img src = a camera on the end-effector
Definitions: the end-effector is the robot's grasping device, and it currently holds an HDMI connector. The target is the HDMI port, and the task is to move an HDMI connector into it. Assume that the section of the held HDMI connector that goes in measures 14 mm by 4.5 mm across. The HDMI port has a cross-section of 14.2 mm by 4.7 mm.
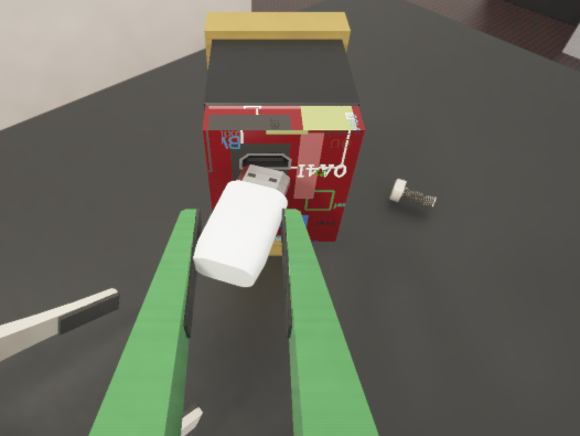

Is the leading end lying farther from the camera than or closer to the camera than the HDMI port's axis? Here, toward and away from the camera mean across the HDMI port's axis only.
Closer
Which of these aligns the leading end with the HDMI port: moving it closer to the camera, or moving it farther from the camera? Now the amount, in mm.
Farther, 3.1 mm
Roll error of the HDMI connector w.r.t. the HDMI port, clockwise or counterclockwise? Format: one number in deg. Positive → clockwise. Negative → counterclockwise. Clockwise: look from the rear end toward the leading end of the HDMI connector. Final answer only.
0.0
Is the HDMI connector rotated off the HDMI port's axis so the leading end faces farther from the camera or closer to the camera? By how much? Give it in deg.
Farther, 1.3 degrees
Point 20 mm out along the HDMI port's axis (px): [266, 211]
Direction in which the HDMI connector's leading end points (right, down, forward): [0.32, -0.73, 0.61]
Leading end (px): [266, 173]
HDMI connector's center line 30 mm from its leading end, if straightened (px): [269, 260]
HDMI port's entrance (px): [265, 161]
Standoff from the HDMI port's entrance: 8.3 mm
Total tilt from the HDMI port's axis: 18.5 degrees
